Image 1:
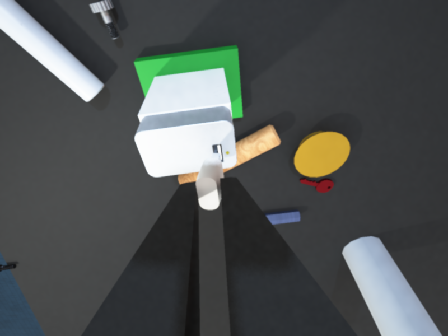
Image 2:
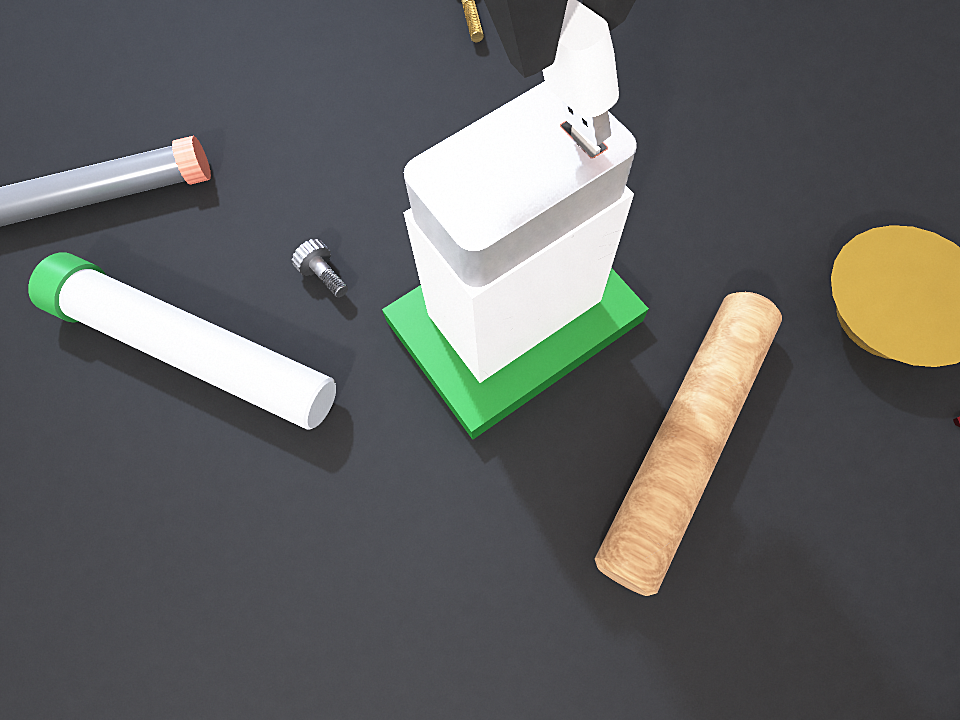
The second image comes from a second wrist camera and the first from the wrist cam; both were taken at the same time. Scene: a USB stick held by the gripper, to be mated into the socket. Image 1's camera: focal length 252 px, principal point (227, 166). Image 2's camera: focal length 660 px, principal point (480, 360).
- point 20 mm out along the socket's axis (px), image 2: (594, 74)
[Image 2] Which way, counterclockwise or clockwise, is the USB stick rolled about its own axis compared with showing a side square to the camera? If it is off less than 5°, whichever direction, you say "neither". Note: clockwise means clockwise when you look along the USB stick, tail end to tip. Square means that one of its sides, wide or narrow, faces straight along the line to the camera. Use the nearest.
counterclockwise
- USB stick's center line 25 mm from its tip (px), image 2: (572, 41)
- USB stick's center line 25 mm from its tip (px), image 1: (209, 188)
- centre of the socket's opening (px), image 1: (218, 153)
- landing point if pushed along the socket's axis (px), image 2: (585, 143)
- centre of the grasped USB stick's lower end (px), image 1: (217, 162)
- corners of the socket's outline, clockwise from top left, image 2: (560, 125), (575, 115), (607, 148), (591, 158)
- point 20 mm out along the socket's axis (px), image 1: (220, 176)
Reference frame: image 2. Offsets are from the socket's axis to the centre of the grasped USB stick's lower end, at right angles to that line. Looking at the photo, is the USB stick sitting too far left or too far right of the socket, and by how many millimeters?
Too far right, 0.8 mm
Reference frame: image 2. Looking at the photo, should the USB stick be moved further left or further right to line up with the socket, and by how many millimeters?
Further left, 0.8 mm
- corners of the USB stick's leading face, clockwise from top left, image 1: (212, 153), (220, 152), (222, 172), (214, 172)
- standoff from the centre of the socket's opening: 5.5 mm
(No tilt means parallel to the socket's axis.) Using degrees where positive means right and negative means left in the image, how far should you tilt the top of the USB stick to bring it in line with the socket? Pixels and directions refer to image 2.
14°
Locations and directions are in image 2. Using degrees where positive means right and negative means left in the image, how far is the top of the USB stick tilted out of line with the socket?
-14°
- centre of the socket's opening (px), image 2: (583, 136)
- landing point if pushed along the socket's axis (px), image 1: (217, 156)
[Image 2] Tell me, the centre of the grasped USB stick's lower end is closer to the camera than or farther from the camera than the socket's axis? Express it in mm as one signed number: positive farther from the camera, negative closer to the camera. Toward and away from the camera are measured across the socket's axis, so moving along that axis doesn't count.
-2.1
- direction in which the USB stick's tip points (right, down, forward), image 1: [0.11, -0.48, 0.87]
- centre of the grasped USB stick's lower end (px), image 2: (588, 128)
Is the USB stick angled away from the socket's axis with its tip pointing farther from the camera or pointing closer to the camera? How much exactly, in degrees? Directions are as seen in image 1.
farther, 10°
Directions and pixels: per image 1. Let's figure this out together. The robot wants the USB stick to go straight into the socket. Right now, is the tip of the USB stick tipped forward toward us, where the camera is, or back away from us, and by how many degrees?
Back away from us, 10 degrees.
